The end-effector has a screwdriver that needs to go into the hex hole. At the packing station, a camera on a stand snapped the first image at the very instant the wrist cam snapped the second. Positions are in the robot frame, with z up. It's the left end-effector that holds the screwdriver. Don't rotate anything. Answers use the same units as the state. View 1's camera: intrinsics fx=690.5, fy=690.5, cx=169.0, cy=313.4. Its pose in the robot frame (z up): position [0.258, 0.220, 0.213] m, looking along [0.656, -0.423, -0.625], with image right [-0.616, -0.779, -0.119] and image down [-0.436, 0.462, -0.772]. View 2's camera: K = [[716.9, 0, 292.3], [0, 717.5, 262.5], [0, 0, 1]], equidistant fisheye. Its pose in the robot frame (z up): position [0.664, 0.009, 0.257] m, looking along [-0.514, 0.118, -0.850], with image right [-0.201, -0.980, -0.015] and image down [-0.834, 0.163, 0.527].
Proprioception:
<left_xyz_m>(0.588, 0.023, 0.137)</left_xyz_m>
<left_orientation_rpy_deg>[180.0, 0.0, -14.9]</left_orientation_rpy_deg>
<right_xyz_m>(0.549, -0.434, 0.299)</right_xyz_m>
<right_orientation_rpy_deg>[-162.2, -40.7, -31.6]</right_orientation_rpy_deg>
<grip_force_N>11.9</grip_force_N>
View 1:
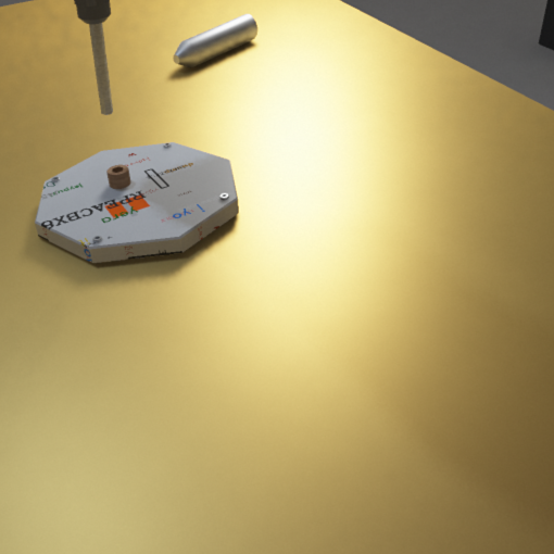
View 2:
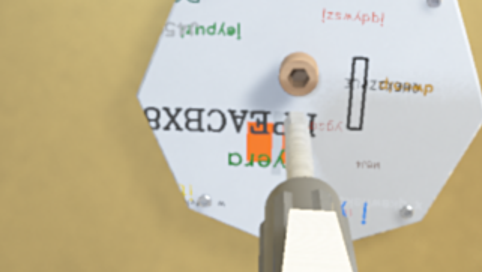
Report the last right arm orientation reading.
[-162.2, -40.7, -31.6]
